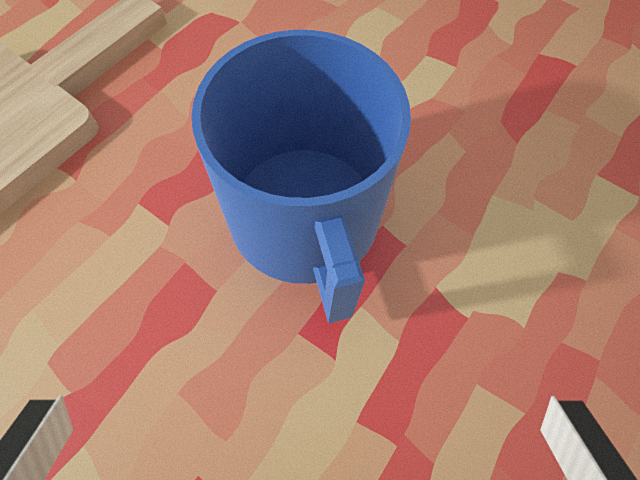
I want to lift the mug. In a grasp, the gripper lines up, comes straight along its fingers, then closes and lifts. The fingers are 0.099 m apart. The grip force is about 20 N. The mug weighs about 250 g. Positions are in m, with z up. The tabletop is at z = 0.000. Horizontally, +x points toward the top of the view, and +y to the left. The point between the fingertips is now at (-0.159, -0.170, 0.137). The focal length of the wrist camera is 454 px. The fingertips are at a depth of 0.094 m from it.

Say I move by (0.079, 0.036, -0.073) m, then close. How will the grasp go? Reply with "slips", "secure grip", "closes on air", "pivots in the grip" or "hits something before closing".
hits something before closing
